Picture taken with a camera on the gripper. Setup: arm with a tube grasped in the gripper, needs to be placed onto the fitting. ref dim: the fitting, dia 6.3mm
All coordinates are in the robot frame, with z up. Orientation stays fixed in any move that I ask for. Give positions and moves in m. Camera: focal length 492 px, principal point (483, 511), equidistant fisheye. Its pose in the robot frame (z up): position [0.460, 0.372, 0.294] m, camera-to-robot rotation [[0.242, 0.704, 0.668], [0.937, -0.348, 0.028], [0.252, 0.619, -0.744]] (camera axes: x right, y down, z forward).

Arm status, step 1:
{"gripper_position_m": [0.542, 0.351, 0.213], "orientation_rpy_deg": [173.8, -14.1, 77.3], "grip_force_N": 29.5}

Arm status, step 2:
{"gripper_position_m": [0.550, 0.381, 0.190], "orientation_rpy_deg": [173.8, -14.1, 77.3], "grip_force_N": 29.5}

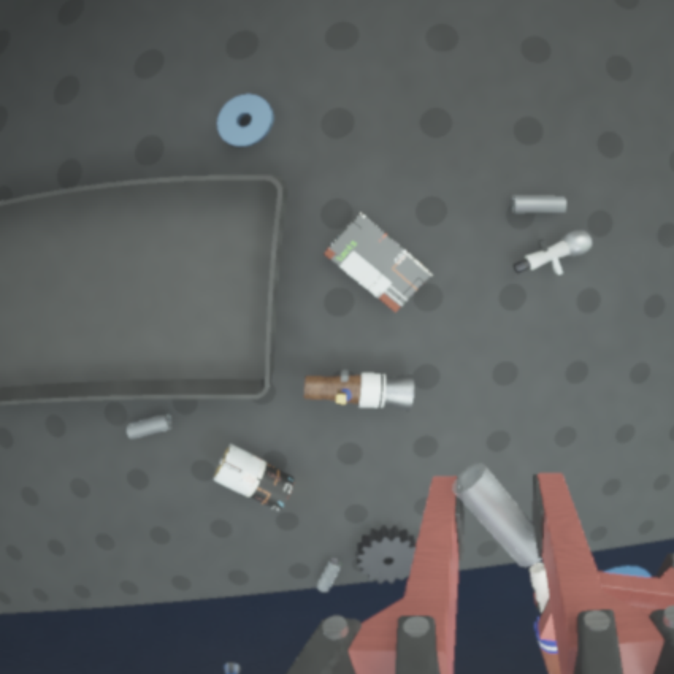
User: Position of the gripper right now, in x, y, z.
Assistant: [0.550, 0.381, 0.190]

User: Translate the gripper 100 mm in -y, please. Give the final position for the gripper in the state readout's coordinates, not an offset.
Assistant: [0.550, 0.281, 0.190]
